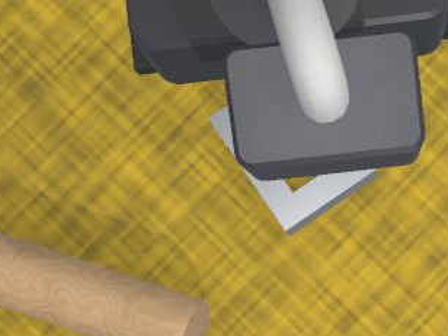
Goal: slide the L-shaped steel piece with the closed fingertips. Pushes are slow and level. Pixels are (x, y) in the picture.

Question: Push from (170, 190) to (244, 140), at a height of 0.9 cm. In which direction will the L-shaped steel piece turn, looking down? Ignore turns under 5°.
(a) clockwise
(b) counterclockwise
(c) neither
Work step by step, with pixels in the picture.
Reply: In the picture, it goes mostly right.
The center of mass is at (288, 176).
The push's line passes above the center of mass.
Pushing right, above the center of mass, turns it clockwise.
Answer: a
